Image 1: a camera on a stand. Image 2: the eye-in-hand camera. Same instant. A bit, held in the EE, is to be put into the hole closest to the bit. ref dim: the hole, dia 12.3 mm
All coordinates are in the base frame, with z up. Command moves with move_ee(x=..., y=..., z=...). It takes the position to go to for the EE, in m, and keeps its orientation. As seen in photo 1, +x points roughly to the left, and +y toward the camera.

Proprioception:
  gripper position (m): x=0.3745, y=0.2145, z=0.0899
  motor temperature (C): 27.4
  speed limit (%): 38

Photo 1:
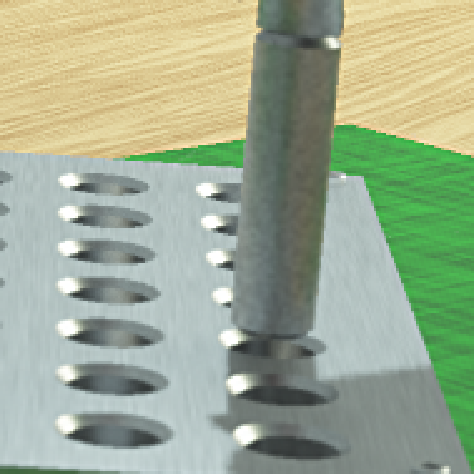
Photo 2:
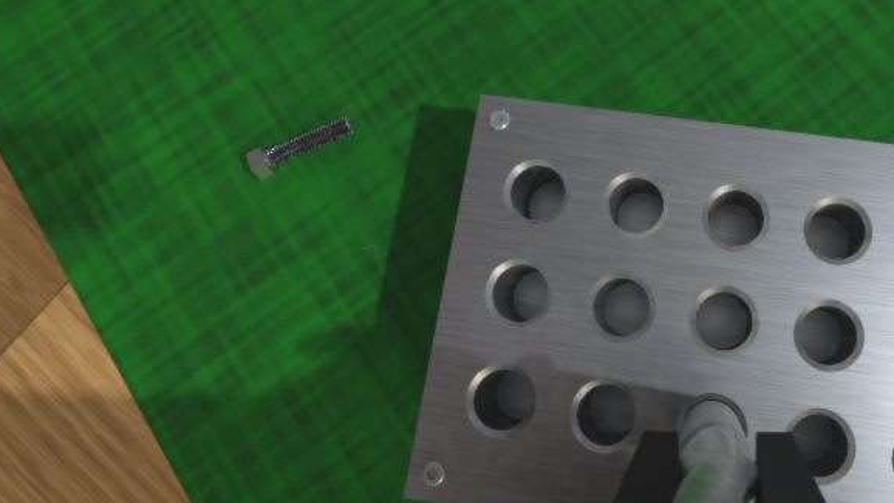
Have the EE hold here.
move_ee(x=0.3745, y=0.2145, z=0.0899)
